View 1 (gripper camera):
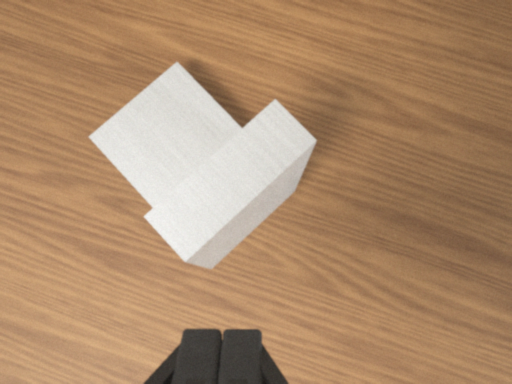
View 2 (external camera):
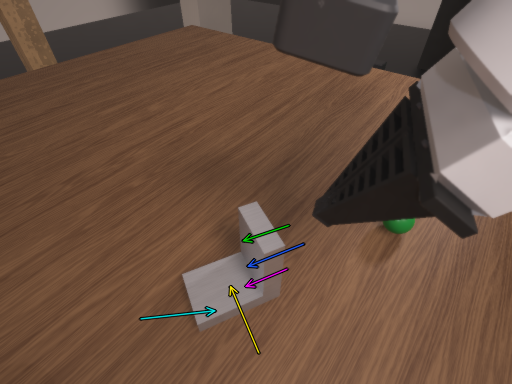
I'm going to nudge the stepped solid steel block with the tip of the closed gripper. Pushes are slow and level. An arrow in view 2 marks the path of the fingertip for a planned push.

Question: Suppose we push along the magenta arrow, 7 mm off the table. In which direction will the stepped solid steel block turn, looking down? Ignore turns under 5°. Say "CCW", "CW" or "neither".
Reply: CW

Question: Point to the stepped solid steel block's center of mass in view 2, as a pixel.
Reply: [244, 267]
